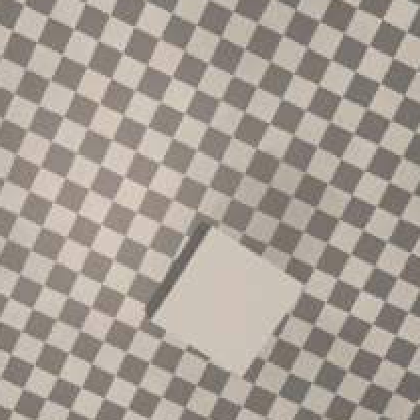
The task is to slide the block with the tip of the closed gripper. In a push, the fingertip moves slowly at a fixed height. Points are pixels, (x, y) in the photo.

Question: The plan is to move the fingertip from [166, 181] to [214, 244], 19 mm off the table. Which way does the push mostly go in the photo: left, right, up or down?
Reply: down

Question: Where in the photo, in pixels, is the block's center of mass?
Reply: [220, 297]

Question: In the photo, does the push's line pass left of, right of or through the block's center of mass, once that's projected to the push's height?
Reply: Right of it

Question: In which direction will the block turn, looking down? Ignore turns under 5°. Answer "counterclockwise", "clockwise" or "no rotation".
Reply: clockwise
